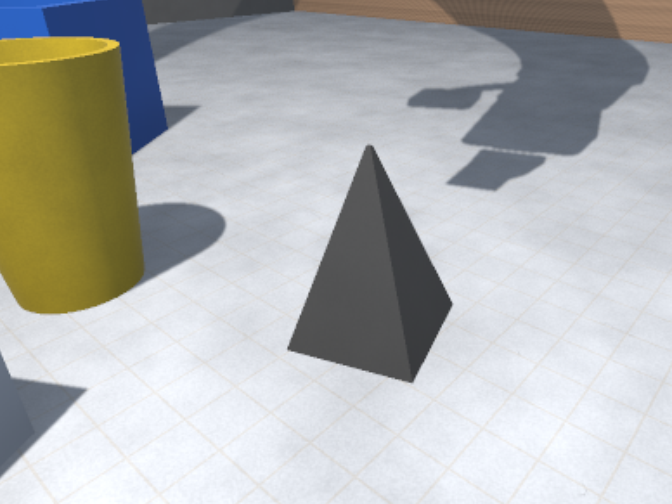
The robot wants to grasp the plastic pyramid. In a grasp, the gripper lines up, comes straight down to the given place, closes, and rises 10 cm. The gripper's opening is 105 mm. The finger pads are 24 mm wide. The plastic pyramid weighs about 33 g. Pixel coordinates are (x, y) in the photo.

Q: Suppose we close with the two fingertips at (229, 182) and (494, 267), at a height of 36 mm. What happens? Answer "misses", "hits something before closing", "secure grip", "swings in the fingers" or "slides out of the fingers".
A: secure grip
